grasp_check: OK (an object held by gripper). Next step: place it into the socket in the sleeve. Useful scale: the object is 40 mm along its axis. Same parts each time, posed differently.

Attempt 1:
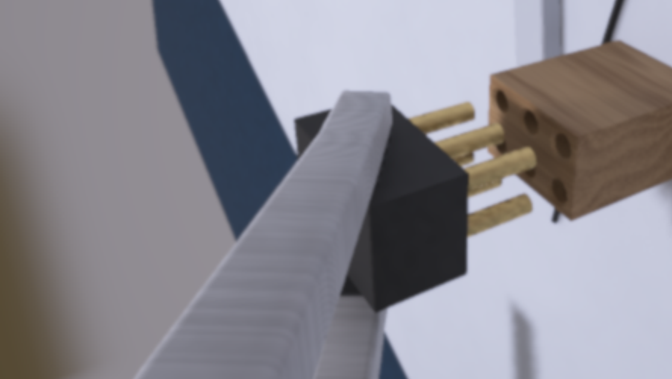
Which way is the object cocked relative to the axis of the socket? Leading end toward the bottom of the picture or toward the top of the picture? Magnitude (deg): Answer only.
0°
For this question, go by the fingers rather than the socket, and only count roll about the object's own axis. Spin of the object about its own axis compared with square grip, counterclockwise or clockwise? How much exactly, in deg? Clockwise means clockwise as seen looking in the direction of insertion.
0°
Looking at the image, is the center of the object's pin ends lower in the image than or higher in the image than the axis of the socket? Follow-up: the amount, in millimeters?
0.0 mm
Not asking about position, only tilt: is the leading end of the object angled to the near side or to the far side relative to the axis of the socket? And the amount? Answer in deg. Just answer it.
0°
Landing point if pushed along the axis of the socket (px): (527, 145)

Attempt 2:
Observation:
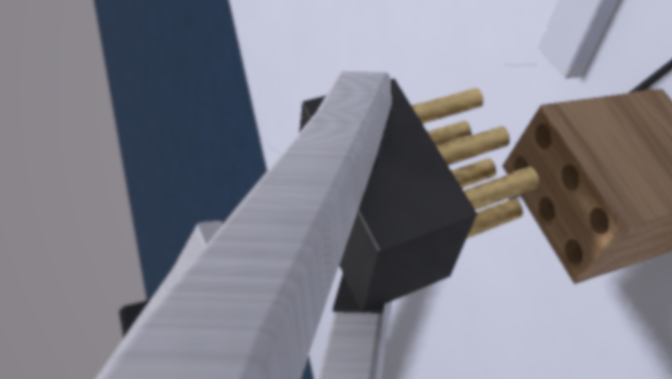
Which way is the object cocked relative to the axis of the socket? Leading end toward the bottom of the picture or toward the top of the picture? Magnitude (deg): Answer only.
Up, 7°
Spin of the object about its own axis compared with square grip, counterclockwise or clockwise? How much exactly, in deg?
Clockwise, 23°
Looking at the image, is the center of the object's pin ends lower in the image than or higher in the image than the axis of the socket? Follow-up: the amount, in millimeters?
Higher, 11.9 mm
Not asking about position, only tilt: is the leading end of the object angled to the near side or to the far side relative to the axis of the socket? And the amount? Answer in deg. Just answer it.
Near side, 8°
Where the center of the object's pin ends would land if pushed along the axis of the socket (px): (524, 147)

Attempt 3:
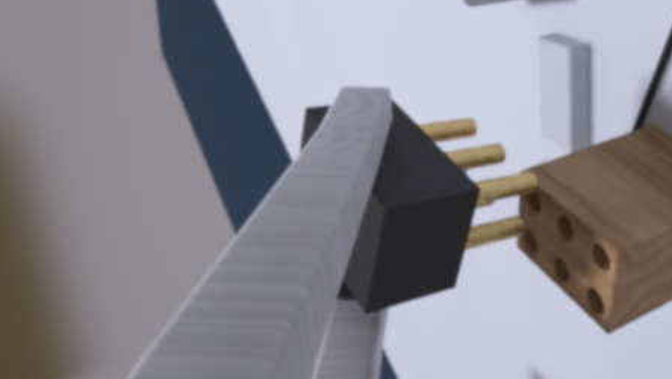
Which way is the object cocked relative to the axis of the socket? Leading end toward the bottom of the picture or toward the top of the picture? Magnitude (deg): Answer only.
Down, 6°
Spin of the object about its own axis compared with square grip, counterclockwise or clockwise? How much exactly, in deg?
Clockwise, 5°
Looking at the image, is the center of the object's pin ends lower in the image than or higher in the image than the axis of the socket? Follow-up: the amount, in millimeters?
Higher, 21.3 mm
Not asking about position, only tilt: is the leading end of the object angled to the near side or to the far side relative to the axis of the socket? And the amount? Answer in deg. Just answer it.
Far side, 8°
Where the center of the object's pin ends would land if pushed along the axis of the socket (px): (512, 168)

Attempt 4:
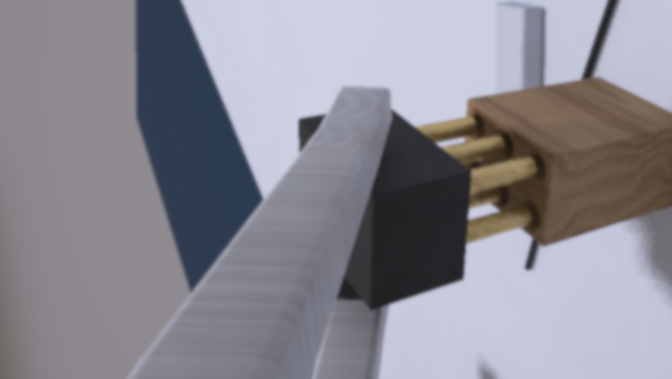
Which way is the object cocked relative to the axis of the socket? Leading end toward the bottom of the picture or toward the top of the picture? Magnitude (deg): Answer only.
0°
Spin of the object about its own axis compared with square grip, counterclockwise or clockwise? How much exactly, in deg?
Counterclockwise, 4°
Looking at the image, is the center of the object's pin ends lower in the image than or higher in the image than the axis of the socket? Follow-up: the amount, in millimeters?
Higher, 0.4 mm
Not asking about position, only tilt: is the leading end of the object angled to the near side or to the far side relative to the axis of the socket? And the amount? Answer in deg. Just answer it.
0°
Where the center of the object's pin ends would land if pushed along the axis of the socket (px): (501, 167)
